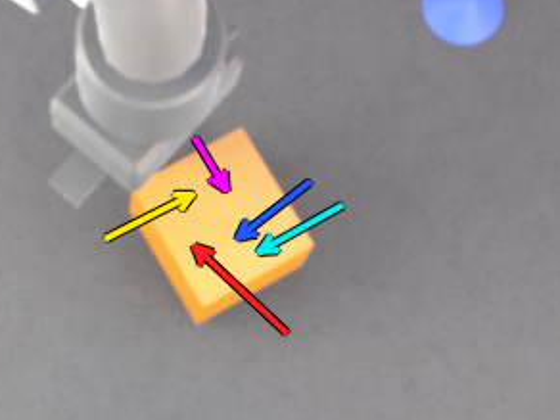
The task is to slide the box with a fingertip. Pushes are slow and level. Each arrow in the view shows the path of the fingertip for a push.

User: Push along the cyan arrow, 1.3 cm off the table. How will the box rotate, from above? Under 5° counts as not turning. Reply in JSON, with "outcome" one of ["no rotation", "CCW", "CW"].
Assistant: {"outcome": "CW"}
